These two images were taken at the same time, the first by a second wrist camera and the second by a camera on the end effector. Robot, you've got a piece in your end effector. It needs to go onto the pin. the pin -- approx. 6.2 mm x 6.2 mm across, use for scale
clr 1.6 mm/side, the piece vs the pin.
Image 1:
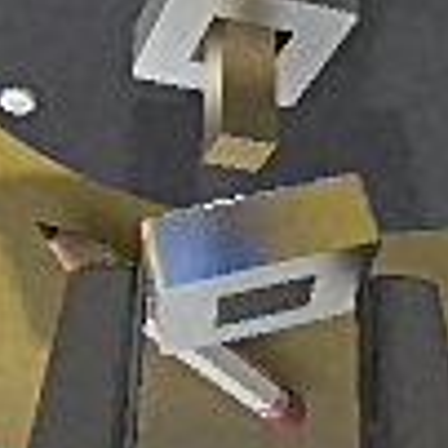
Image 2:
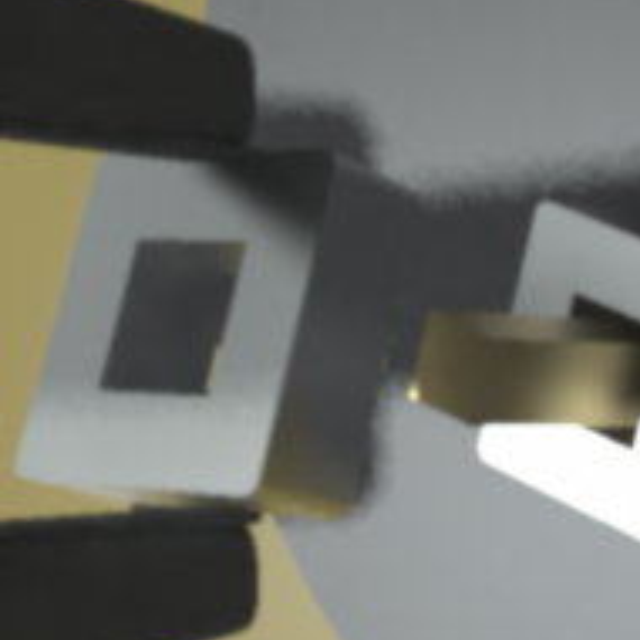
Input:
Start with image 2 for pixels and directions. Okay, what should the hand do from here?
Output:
Tilt the piece's tail end 15° down in the image and 3° away from the camera, pivoting on its leading end. Roll it 17° clockwise, as seen from its tail end. Shift the piece 3.1 mm toward the camera. Then guide it straight on.
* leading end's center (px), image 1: (247,235)
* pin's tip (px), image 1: (238,153)
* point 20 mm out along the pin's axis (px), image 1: (236,338)
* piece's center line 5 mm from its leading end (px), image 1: (260,284)
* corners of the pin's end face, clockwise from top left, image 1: (220,134), (276,145), (256,171), (202,161)
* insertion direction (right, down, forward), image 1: [0.01, -0.83, 0.56]
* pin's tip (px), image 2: (450,367)
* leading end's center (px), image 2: (270,349)
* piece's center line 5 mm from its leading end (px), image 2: (199,325)
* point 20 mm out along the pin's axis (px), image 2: (158,359)
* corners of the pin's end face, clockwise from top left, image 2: (429,308), (492,337), (471,427), (409,396)
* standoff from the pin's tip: 10.8 mm
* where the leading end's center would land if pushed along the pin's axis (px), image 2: (417,354)
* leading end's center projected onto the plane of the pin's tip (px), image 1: (247,139)

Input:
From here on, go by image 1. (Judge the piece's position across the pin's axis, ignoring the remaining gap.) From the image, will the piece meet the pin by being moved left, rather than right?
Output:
Yes

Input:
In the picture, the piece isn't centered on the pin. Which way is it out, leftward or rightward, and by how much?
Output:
Rightward, 0.9 mm
